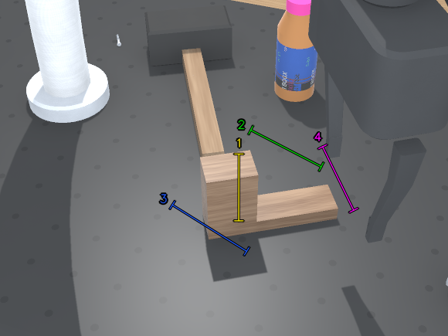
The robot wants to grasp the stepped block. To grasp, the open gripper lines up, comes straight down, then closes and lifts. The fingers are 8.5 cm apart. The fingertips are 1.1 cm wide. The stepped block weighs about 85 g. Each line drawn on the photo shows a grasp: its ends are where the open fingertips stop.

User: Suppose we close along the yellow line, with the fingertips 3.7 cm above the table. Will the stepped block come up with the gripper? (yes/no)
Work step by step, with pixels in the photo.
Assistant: Open fingertips: (238, 220) and (238, 153)
Way in: clear.
The fingers overlap it by 3.7 cm from their tips.
Width at the pads: 3.3 cm
Once gripped, the pads press on it about 5° from head-on.
Weight: about 85 g
Center of mass: (245, 198), 0.6 cm horizontally from the middle of where it's gripped
The pads can hold that.
Answer: yes
